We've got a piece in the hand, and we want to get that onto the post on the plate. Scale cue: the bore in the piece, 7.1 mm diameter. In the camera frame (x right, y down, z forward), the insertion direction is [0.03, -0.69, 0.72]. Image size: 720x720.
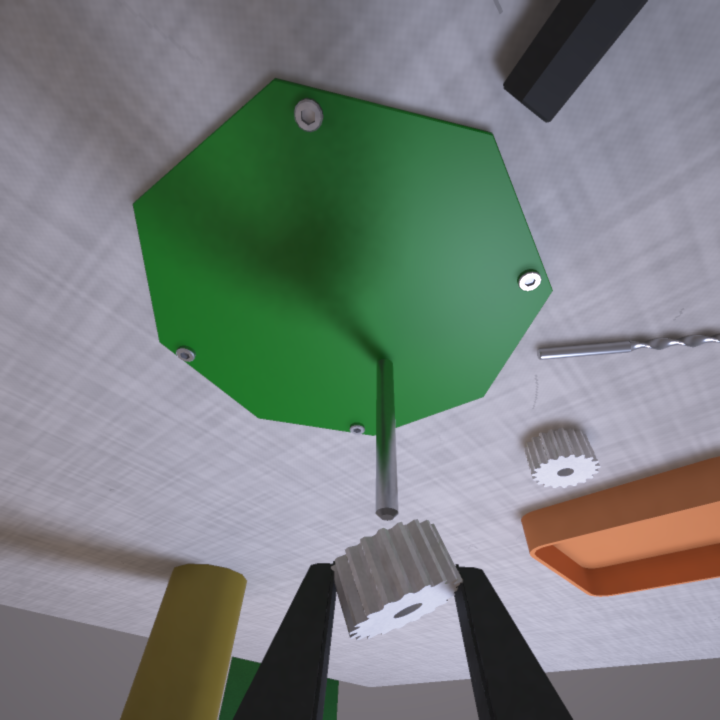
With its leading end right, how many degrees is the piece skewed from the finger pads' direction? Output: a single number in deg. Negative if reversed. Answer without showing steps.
-22

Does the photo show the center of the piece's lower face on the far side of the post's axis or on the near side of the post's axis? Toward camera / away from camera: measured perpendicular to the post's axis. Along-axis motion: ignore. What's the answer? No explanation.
Near side

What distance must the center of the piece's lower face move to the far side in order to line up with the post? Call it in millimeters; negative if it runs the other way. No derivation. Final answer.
1.1

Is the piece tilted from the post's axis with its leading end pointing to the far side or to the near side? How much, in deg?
1 degree to the near side

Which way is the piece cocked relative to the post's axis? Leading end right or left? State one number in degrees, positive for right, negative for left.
-22

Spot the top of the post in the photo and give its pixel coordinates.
x=387, y=517

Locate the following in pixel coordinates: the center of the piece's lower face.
x=384, y=550

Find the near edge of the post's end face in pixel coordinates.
x=387, y=514

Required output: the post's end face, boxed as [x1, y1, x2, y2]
[380, 514, 393, 520]

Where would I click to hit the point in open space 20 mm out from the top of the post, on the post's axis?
x=388, y=603

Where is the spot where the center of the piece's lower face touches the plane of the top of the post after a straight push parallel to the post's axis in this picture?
x=384, y=515

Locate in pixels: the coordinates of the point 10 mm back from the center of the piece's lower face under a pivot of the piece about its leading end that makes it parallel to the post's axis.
x=384, y=595
